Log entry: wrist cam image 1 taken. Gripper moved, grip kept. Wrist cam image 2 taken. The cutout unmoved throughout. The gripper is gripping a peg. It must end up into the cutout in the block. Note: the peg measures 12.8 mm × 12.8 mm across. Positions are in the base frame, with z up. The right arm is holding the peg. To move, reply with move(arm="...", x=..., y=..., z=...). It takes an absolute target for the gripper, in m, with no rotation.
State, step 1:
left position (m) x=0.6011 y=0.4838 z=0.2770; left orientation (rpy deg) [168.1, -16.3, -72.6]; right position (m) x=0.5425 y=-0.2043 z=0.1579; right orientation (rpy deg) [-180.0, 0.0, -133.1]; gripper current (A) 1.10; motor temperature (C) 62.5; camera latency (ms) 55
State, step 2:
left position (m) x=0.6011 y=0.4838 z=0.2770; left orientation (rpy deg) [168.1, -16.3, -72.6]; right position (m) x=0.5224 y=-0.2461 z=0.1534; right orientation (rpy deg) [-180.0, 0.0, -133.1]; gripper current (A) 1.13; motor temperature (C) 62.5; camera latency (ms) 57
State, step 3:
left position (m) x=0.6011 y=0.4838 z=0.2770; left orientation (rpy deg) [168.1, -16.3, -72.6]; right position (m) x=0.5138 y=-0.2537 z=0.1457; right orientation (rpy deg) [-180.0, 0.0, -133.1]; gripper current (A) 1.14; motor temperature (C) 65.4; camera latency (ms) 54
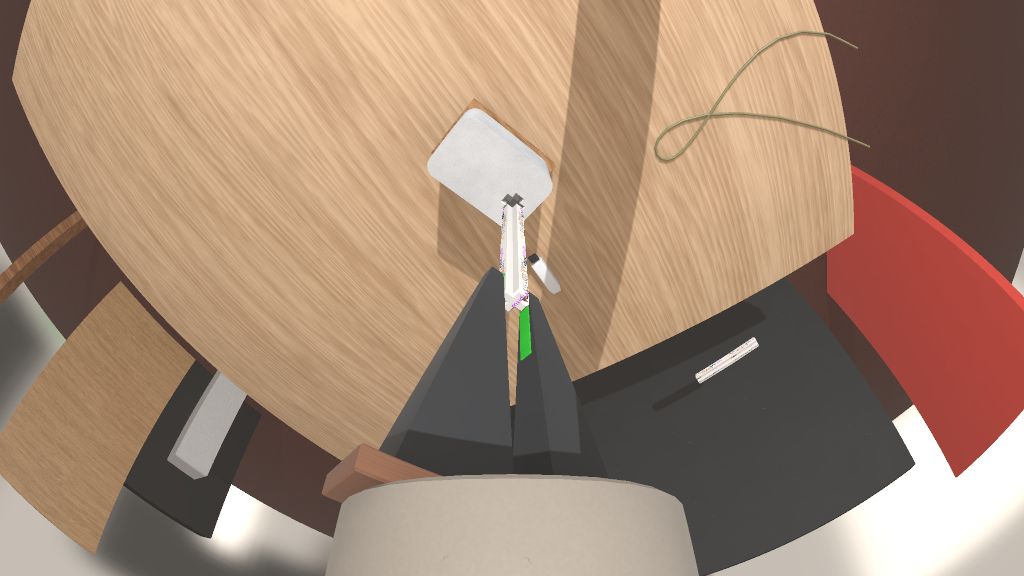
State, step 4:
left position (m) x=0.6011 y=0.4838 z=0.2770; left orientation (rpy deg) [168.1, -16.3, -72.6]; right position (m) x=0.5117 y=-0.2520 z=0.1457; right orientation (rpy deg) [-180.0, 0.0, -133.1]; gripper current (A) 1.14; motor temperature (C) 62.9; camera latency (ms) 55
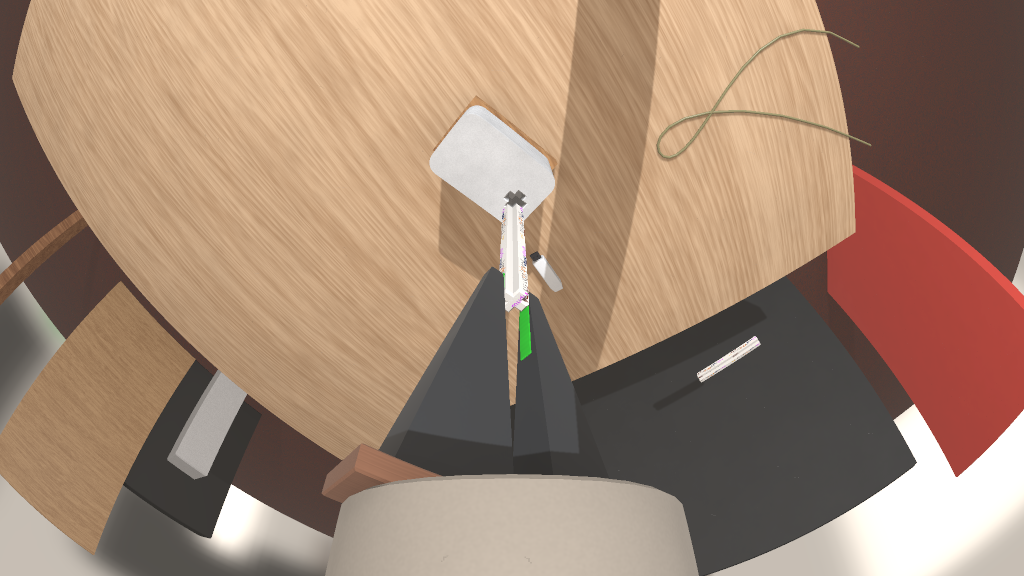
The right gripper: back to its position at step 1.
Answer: move(arm="right", x=0.5425, y=-0.2043, z=0.1579)
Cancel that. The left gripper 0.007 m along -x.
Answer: move(arm="left", x=0.5941, y=0.4838, z=0.2770)
